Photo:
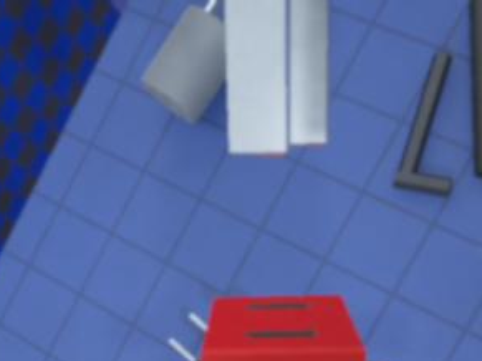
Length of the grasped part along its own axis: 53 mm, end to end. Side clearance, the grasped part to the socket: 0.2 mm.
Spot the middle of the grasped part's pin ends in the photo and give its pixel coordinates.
(282, 150)

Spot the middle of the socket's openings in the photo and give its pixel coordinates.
(279, 318)

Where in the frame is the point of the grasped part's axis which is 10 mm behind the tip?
(281, 52)

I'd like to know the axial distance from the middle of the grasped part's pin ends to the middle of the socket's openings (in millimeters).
18.4

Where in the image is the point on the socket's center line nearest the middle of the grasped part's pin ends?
(279, 151)

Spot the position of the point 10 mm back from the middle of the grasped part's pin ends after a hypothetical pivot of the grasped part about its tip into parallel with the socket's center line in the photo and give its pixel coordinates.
(281, 52)

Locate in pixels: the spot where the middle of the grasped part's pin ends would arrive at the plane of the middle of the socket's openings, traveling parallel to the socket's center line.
(282, 311)

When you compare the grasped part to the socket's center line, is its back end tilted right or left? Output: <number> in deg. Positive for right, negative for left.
0

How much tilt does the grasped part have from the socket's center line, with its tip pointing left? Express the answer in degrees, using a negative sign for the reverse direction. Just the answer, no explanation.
0

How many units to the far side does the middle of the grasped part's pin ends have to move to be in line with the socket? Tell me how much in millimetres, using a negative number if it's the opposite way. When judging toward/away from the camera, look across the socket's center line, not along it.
-3.4

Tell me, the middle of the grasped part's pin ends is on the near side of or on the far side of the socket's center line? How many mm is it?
3.4 mm to the far side

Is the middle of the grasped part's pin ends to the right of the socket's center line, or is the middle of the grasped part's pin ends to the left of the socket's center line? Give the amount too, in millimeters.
0.3 mm right

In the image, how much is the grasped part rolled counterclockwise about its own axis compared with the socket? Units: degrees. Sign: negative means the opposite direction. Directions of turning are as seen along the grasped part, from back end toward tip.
-23
